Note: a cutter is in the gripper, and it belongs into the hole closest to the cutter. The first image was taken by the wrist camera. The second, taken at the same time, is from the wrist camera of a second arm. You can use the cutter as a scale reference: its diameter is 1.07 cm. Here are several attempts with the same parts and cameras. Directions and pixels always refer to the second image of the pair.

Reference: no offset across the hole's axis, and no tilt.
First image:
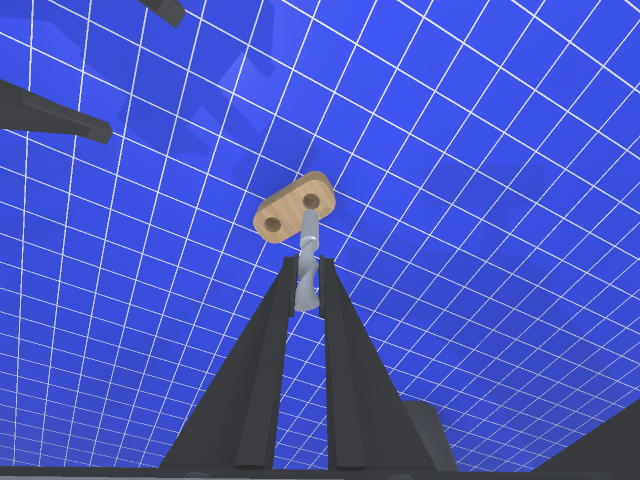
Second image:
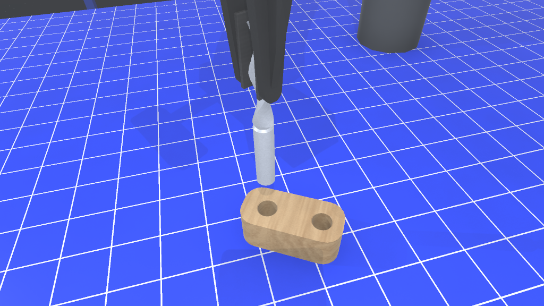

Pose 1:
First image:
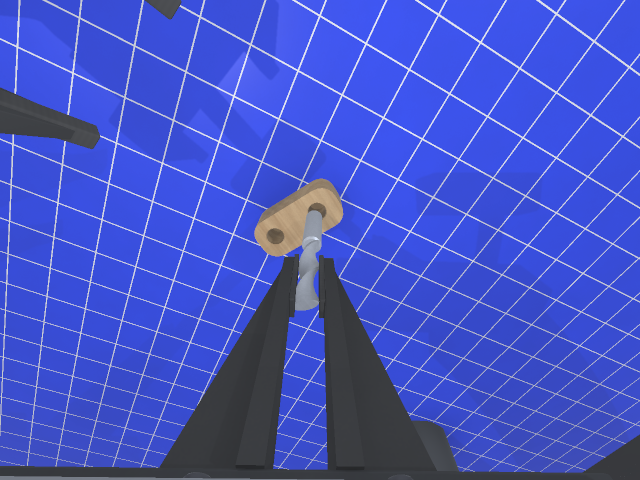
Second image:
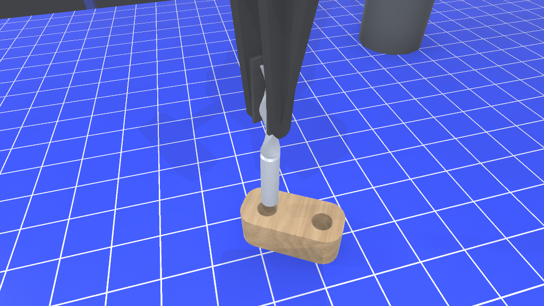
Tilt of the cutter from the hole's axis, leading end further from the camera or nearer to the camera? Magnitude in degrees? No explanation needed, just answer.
further, 1°
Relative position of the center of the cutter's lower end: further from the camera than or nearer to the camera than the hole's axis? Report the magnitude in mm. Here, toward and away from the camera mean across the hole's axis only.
nearer, 1 mm
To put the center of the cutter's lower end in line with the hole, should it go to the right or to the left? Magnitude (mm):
left, 2 mm
